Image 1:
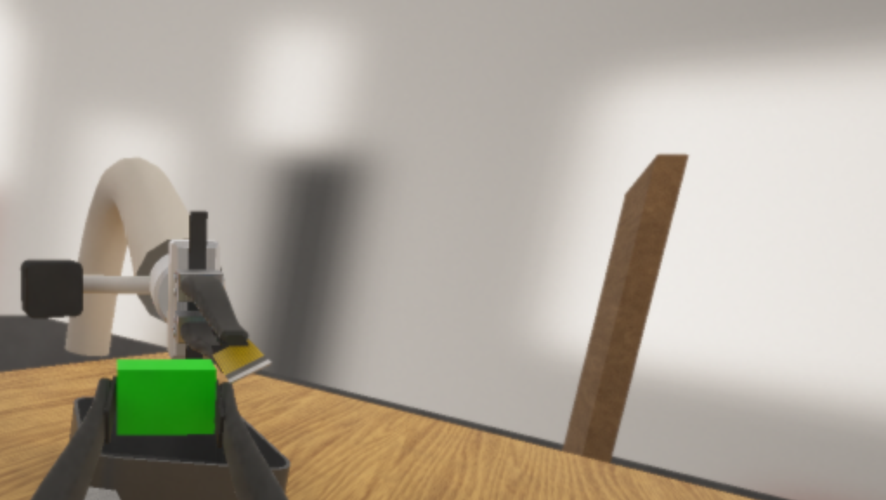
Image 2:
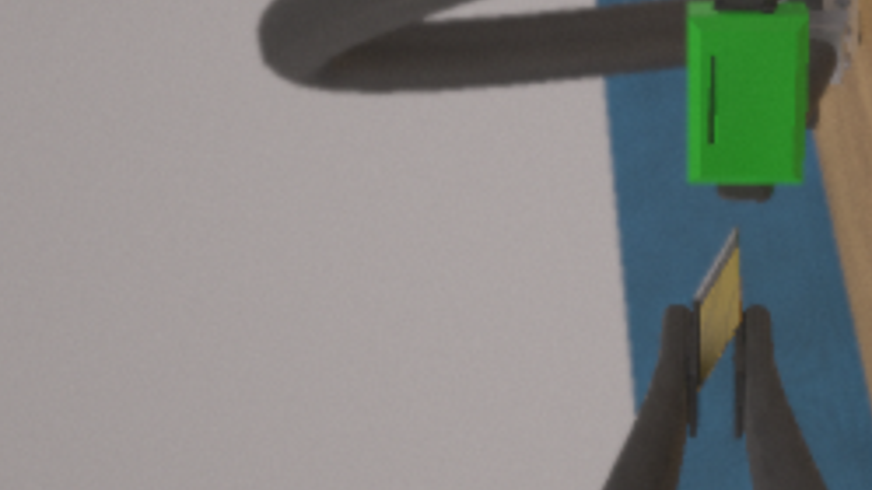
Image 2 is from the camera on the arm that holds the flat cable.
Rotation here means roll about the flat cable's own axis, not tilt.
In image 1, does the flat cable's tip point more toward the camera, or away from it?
toward

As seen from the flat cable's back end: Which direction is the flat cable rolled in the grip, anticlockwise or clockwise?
clockwise

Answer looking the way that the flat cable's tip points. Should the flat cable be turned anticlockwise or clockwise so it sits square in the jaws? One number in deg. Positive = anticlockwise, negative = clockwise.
27.6
